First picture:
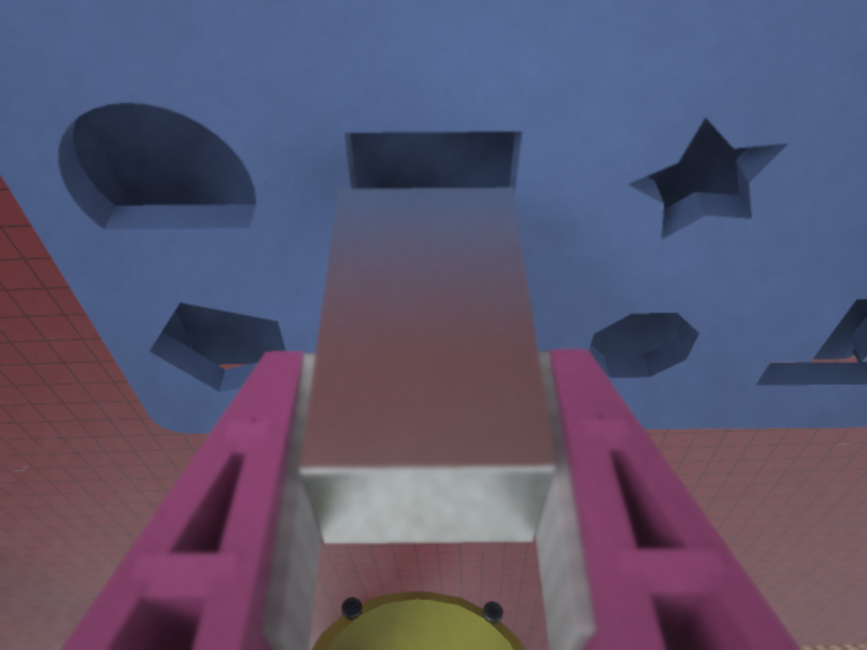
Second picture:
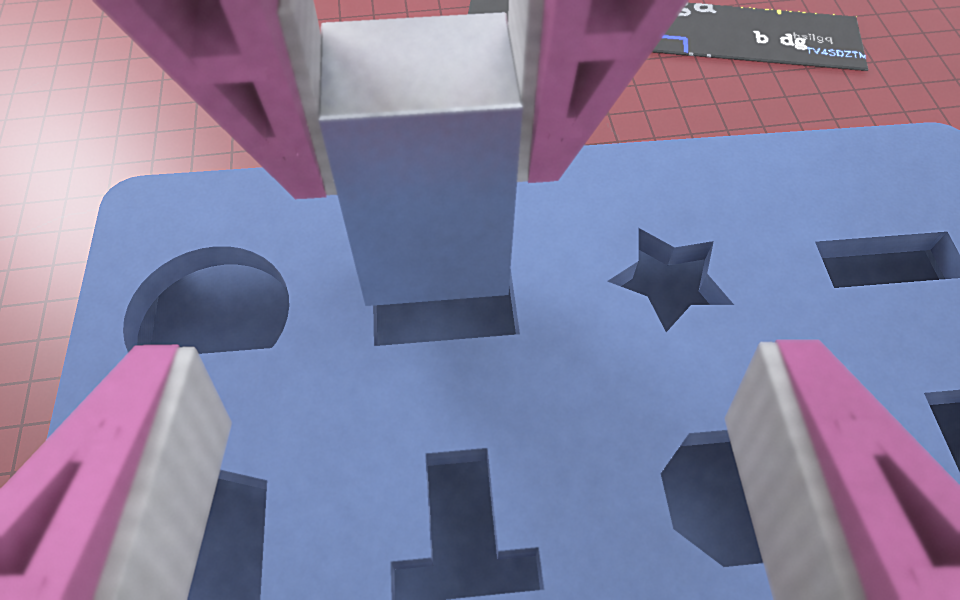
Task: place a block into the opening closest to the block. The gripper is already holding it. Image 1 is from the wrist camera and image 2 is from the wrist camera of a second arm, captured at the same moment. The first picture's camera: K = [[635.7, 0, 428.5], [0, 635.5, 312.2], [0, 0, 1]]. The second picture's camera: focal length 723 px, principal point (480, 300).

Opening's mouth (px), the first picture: (433, 185)
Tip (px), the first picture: (426, 234)
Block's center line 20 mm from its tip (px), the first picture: (426, 342)
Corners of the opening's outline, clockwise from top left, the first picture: (344, 132), (522, 131), (510, 231), (356, 233)
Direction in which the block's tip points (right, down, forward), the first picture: [-0.01, -0.75, 0.66]
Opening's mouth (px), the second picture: (443, 294)
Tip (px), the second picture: (434, 259)
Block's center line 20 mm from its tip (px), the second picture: (427, 181)
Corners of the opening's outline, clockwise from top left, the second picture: (371, 256), (507, 246), (520, 334), (373, 346)
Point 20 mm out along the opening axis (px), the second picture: (438, 227)
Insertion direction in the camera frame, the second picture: [-0.01, 0.52, 0.85]
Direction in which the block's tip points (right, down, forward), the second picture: [-0.01, 0.52, 0.85]
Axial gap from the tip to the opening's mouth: 11.4 mm
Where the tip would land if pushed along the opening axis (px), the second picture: (437, 294)
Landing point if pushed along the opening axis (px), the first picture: (425, 185)
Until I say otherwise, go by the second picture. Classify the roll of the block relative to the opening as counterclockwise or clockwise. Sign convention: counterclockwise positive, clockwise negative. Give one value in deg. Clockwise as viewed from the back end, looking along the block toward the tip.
0
